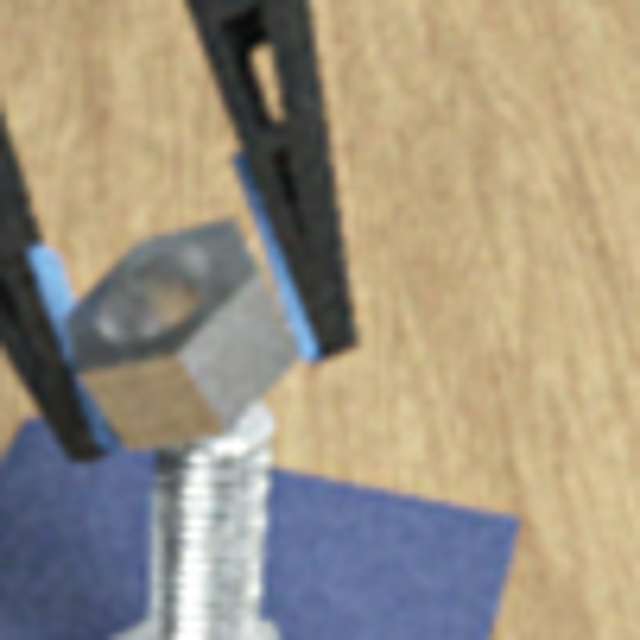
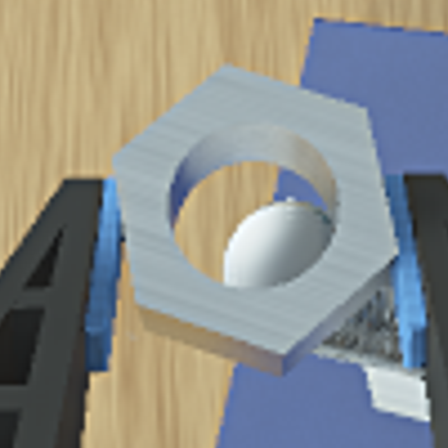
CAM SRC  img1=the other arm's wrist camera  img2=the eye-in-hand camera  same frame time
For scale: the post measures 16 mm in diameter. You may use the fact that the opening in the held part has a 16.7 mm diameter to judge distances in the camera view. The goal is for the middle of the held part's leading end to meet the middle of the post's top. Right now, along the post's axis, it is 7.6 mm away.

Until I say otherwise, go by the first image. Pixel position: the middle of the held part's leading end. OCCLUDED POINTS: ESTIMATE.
[207, 374]

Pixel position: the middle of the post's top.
[214, 414]

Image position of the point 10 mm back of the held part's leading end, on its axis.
[171, 316]

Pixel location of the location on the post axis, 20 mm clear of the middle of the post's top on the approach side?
[220, 281]

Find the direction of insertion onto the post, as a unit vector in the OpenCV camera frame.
[-0.06, 0.71, 0.70]

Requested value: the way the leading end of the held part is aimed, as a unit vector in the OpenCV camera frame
[0.44, 0.60, 0.67]

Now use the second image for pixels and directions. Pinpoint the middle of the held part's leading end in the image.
[254, 238]

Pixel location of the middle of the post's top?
[280, 270]

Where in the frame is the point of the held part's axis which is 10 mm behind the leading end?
[253, 213]

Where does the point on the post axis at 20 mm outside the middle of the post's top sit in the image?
[181, 239]

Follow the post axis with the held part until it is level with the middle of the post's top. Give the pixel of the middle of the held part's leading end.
[289, 249]

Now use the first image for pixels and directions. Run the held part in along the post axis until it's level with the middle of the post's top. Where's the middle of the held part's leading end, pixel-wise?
[205, 423]

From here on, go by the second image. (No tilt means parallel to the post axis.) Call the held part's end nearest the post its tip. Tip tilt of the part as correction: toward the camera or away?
As correction, the tip should be tilted 27° toward the camera.

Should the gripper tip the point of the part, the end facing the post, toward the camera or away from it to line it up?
Toward the camera

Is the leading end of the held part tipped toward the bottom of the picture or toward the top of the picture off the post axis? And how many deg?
13 degrees down
